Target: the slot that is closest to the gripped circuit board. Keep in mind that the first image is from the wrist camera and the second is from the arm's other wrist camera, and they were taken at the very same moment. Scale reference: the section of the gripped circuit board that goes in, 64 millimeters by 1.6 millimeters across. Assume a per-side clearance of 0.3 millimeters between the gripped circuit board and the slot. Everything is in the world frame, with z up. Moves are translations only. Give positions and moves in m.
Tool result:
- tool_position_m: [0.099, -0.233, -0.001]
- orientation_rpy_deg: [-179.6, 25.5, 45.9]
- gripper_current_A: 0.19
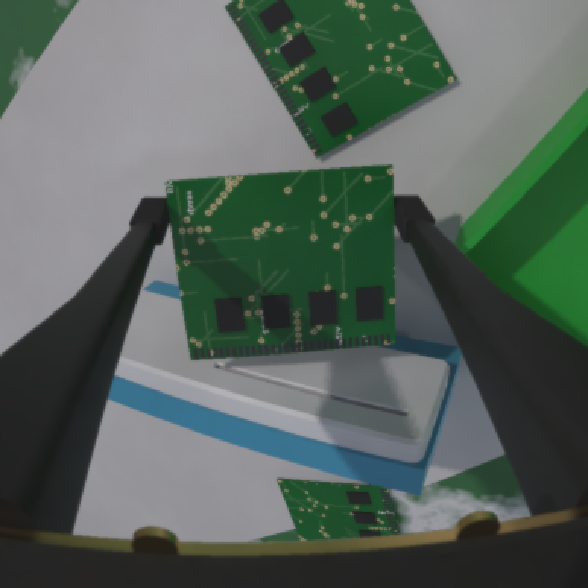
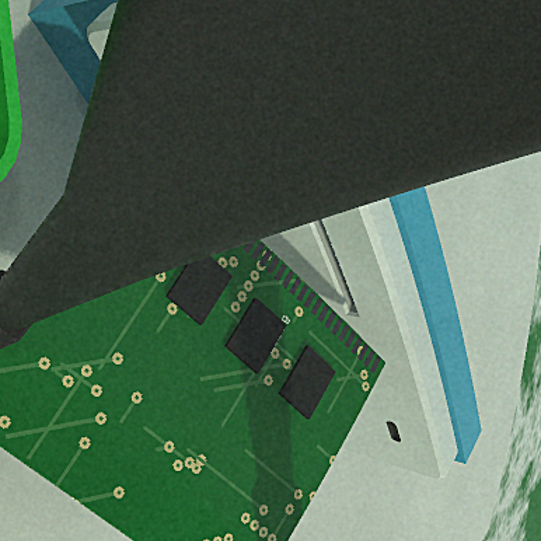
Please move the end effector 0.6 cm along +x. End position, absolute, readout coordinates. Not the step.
[0.105, -0.233, -0.001]
